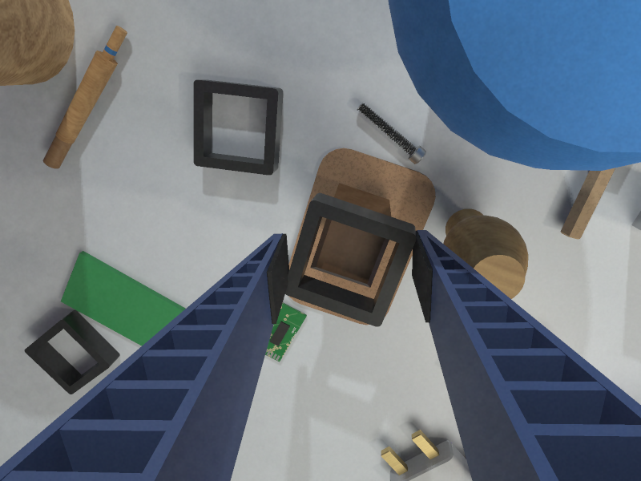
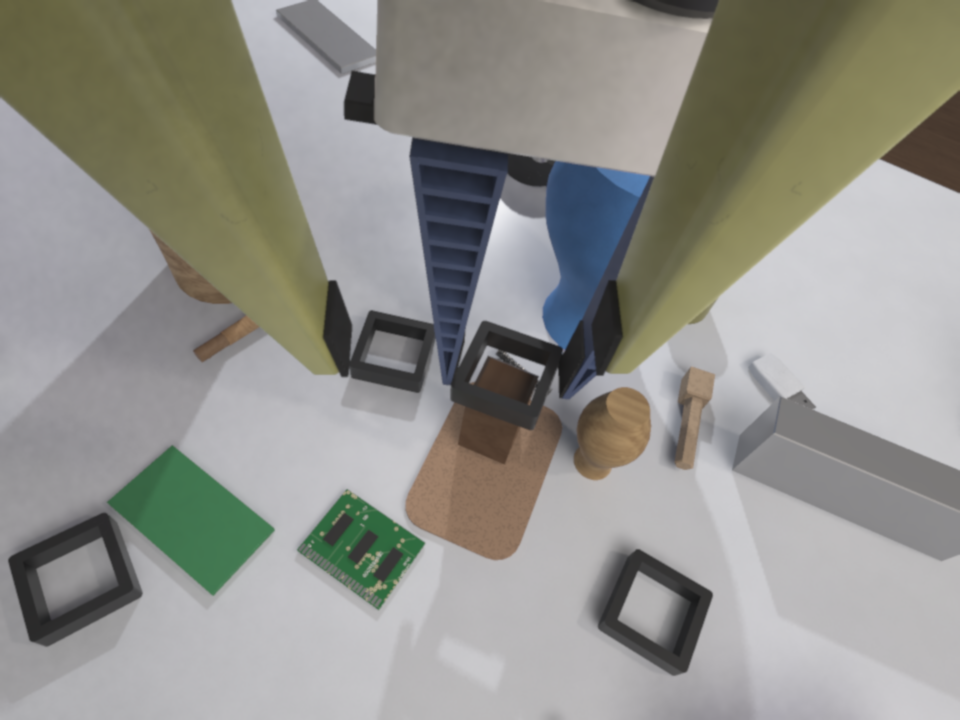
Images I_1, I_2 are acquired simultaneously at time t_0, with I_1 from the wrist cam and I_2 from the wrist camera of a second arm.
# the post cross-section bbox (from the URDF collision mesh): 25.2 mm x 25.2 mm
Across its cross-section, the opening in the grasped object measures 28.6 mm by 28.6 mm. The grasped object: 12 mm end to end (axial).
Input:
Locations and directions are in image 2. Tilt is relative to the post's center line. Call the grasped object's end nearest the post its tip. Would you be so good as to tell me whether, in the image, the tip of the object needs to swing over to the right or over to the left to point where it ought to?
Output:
It needs to swing 3° over to the left.

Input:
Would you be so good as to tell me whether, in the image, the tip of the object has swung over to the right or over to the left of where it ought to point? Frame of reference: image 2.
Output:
It has swung 3° over to the right.

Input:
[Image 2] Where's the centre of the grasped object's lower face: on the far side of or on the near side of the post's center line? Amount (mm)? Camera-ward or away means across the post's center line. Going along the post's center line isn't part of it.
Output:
far side, 0.1 mm

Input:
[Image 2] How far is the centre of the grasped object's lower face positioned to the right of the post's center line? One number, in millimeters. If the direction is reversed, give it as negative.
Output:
0.2

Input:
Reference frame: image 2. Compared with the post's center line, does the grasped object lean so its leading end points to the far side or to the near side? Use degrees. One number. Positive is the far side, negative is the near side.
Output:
0

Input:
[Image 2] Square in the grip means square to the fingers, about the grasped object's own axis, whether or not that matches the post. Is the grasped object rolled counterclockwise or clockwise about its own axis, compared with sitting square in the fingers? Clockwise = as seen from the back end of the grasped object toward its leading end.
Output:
clockwise
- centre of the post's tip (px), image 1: (350, 251)
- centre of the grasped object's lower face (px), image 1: (350, 254)
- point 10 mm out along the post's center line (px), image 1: (348, 261)
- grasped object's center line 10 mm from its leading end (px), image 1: (347, 264)
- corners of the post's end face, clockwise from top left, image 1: (332, 217), (386, 235), (367, 284), (315, 266)
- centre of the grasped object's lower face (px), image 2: (505, 381)
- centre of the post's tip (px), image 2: (504, 384)
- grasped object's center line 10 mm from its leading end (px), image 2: (508, 368)
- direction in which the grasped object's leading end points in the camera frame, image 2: [-0.06, 0.56, 0.83]
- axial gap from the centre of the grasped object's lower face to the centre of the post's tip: 3.1 mm
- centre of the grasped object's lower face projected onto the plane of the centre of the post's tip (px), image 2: (504, 384)
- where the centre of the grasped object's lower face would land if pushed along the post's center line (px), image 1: (350, 251)
